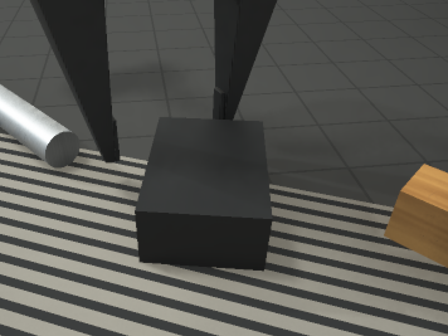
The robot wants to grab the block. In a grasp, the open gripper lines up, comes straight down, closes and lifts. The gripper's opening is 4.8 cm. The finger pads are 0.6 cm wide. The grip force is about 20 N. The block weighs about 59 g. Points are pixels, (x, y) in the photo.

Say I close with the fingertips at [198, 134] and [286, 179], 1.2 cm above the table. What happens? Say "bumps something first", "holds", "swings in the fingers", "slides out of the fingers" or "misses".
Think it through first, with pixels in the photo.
Way in: clear.
The fingers overlap it by 1.3 cm from their tips.
They meet a corner or a slope.
That's too steep for friction to hold.
Answer: slides out of the fingers
